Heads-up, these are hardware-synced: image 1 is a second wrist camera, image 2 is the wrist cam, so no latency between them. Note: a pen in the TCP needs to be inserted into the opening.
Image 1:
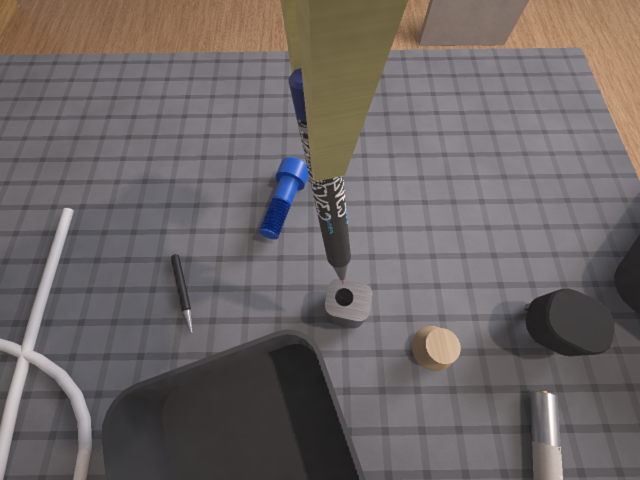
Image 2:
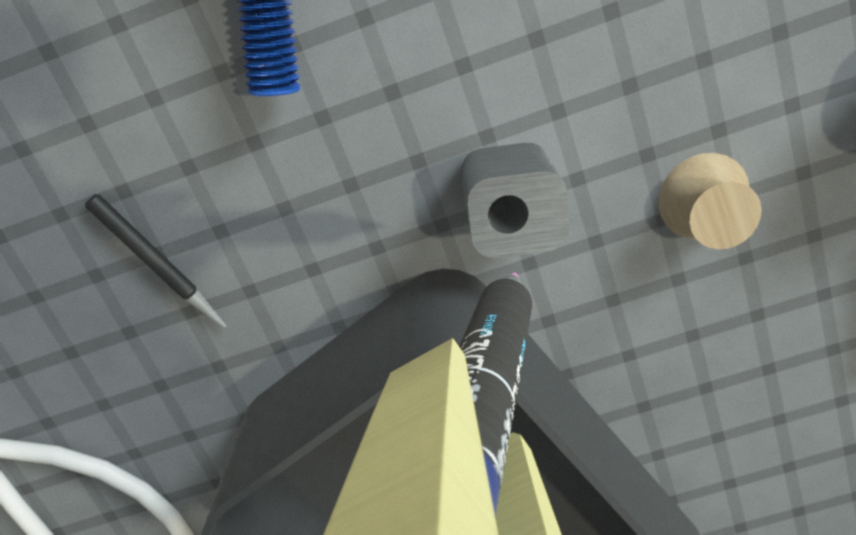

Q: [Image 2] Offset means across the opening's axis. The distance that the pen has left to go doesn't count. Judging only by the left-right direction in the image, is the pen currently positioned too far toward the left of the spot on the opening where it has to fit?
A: Yes
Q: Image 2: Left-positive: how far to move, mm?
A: -3.1 mm
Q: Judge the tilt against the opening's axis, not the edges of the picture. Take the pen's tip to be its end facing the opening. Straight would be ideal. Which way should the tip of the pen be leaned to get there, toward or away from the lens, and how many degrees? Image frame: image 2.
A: Toward the lens, 13°
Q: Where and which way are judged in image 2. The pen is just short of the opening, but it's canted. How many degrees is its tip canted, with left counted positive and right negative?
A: -8°
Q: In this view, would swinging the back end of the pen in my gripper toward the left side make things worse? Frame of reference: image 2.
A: Yes
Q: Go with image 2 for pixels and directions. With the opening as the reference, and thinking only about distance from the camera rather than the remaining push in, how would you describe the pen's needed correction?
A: Closer to the camera
